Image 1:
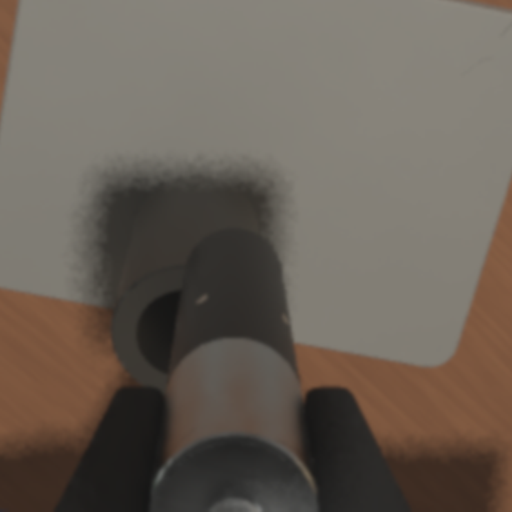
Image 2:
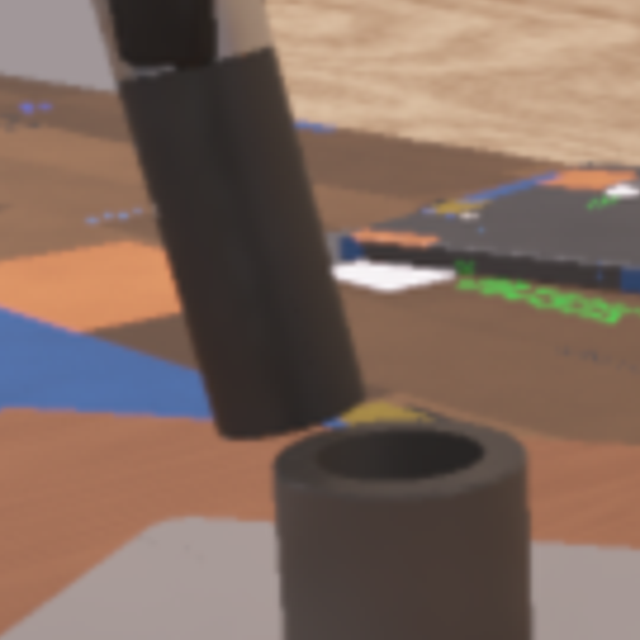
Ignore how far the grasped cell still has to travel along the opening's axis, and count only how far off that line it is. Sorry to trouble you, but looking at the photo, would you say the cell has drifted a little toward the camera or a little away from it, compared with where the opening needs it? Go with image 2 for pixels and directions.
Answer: away
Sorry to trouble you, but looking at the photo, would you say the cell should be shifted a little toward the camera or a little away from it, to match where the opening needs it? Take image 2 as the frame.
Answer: toward
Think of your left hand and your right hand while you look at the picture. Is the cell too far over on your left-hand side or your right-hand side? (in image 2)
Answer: It's too far over on the left-hand side.
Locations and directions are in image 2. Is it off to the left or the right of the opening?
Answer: left
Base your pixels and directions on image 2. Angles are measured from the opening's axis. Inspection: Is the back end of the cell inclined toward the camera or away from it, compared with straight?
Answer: The back end is inclined 2° away from the camera.
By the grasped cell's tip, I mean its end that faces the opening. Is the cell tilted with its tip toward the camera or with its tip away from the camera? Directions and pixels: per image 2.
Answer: It's tilted 2° with its tip toward the camera.
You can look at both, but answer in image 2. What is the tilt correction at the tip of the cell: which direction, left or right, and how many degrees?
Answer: Left, 11°
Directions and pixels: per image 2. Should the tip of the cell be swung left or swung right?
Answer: It should be swung left.
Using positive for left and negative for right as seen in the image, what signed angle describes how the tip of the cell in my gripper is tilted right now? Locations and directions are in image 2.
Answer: -11°
